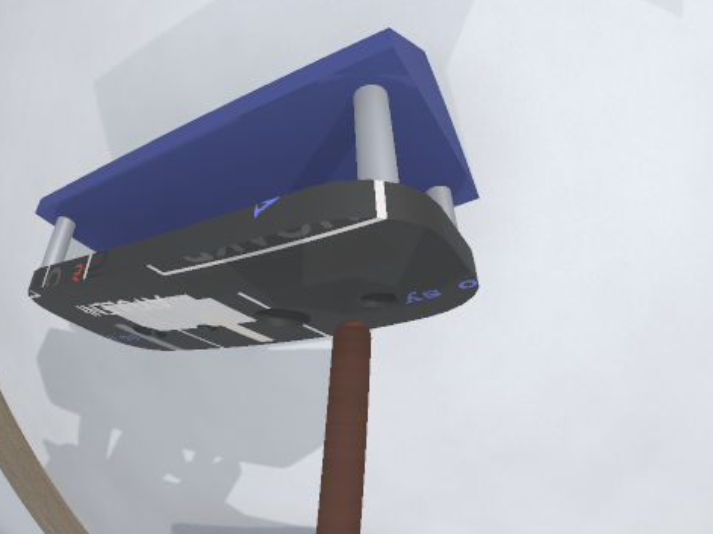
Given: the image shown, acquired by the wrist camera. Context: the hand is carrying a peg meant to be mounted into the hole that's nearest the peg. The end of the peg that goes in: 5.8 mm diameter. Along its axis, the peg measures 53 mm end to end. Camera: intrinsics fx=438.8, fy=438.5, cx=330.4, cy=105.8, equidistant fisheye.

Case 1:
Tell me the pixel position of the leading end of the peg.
(353, 320)
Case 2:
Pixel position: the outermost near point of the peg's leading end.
(352, 318)
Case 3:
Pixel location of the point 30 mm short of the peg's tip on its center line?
(339, 512)
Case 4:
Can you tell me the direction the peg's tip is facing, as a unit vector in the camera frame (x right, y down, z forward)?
[0.07, -0.70, 0.71]
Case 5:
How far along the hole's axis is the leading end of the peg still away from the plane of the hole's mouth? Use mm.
3 mm
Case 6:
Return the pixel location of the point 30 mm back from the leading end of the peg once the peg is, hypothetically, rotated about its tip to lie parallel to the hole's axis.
(356, 512)
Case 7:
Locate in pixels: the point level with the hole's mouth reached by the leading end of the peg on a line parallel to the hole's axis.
(352, 301)
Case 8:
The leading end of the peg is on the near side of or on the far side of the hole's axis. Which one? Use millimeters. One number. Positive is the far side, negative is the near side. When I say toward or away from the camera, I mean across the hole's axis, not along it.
0
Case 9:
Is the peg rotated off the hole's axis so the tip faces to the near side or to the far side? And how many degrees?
0°
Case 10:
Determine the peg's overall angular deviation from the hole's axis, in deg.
4°
